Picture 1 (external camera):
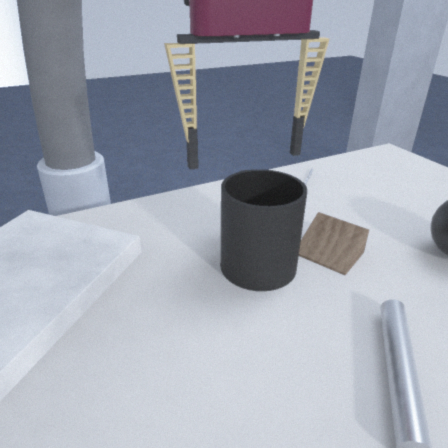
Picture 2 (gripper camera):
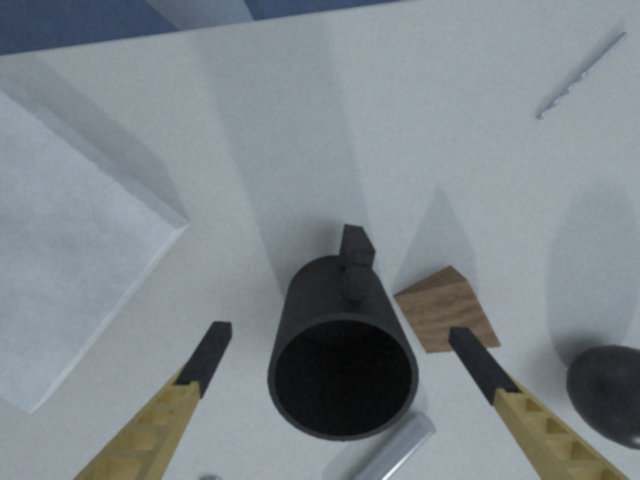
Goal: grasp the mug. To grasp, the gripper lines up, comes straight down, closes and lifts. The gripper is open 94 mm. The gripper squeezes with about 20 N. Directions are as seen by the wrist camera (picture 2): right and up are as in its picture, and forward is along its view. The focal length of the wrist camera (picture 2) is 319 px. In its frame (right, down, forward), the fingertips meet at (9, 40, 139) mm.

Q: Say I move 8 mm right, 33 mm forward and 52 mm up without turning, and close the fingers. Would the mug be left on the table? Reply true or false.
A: true

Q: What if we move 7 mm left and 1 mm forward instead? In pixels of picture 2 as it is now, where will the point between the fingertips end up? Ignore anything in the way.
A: (324, 331)

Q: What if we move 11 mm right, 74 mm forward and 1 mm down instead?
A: (350, 301)

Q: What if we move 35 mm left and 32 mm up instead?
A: (260, 258)

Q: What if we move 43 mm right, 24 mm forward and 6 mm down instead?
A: (422, 329)
